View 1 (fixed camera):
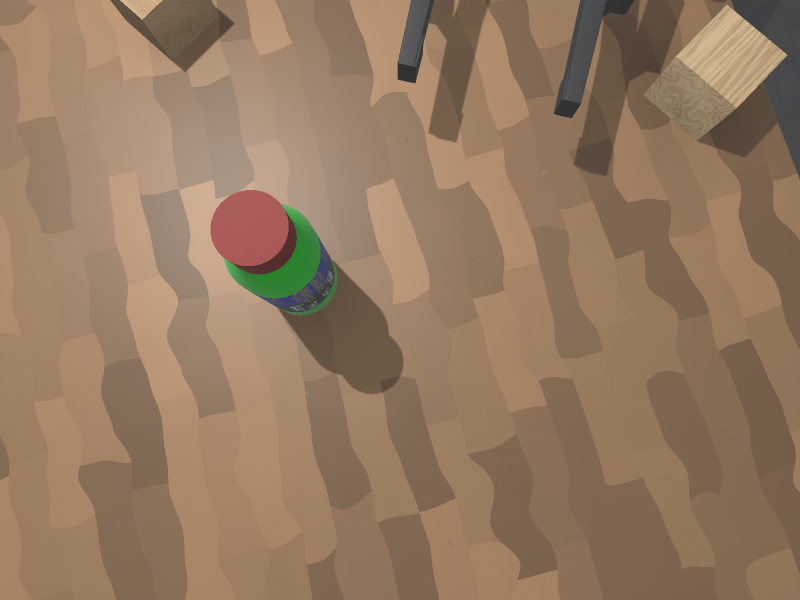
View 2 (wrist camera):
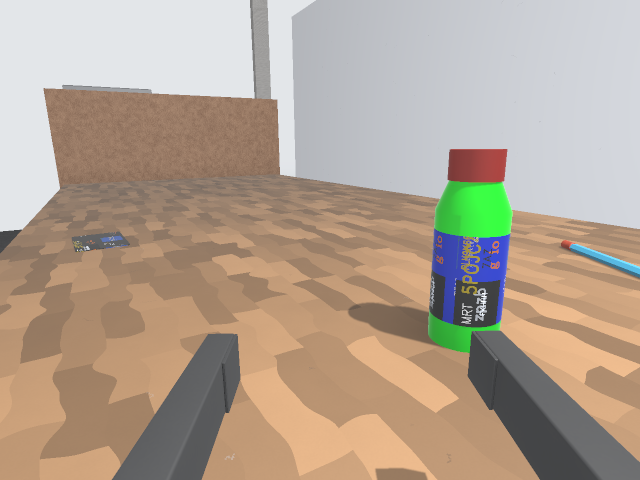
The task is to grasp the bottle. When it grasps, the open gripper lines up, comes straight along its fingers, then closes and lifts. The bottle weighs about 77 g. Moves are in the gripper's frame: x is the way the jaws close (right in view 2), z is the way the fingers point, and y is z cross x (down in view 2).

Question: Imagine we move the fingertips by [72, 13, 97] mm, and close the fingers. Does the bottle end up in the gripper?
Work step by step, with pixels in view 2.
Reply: Open fingertips: [407, 282] and [532, 281]
Their height above the table: 35 mm
Way in: clear.
The fingers overlap it by 14 mm from their tips.
Width at the pads: 36 mm
Once gripped, the pads press on it about 20° from head-on.
Weight: about 77 g
Center of mass: [468, 257]
The pads can hold that.
Answer: Yes.

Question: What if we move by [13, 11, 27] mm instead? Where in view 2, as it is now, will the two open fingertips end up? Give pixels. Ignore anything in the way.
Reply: [288, 344] and [473, 342]

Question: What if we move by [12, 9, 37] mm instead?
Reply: [288, 327] and [462, 325]

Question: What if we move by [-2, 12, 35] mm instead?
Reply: [253, 337] and [427, 335]
